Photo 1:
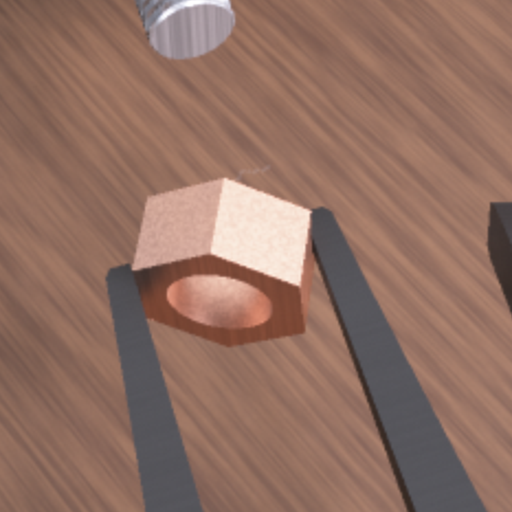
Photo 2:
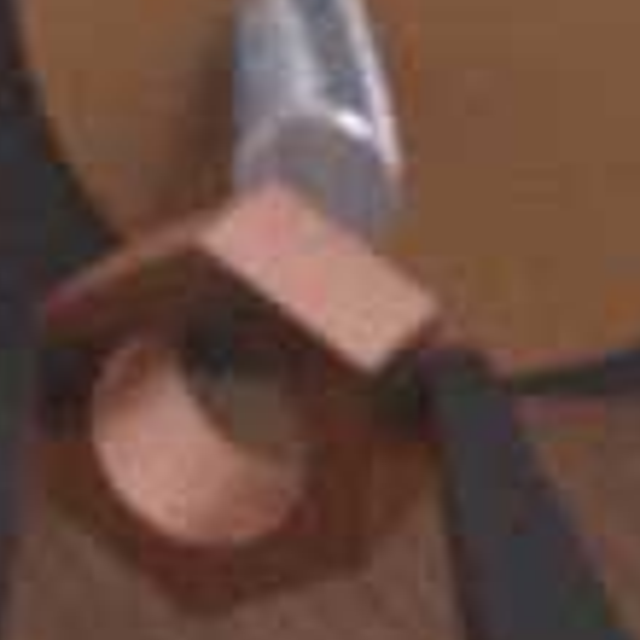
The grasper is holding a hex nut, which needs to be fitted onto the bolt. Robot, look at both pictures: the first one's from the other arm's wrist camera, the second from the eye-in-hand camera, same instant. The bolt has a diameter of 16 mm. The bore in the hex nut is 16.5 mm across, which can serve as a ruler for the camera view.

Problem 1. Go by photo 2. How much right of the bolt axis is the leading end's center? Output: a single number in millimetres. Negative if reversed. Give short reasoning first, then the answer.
Leading end at (274, 367), bolt at (314, 191)
Gap along the axis ≈ 40.1 mm
Pushed straight on, it lands at (267, 186)
Its miss has a component of 47.0 px left
Scale that way ≈ 10.83 px/mm
Offset = 47.0 / 10.83 = 4.3 mm
Final answer: -4.3
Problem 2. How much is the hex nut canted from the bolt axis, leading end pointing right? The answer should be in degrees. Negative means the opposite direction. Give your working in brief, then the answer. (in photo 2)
Leading end at (274, 367)
10 mm back along its center line: (218, 417)
If it were straight, that would be at (277, 425)
The difference has a component of 58.3 px left
At about 14.02 px/mm, that's 58.3 / 14.02 = 4.2 mm
Its rear end leans asin(4.2 / 10) = 25° that way, so its leading end points right
Final answer: +25
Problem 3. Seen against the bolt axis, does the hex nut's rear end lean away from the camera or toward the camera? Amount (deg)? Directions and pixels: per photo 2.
toward, 3°
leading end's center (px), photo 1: (232, 227)
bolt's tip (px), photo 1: (192, 31)
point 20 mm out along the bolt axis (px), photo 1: (224, 122)
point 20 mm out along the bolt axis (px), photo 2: (322, 273)
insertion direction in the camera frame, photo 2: [0.00, -0.36, 0.93]
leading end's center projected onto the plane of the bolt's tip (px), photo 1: (167, 36)
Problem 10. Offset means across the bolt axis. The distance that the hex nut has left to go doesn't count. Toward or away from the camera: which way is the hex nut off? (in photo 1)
Toward the camera
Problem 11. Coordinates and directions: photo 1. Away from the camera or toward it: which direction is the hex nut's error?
Toward the camera.
